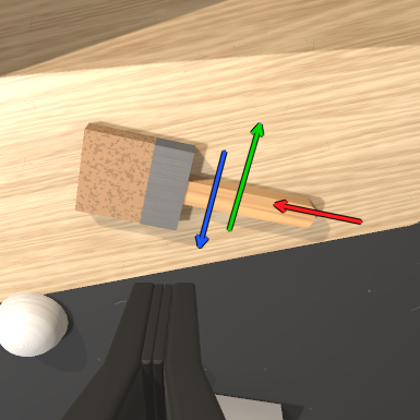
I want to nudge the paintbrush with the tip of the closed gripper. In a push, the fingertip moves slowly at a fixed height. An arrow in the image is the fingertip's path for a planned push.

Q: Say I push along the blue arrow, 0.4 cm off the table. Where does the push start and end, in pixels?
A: From (224, 152) to (199, 245)

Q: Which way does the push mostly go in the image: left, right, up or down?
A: down

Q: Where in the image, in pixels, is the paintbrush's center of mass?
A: (173, 186)

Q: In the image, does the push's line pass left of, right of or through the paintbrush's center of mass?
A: Right of it

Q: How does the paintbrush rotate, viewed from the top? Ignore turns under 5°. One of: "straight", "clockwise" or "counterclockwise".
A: clockwise
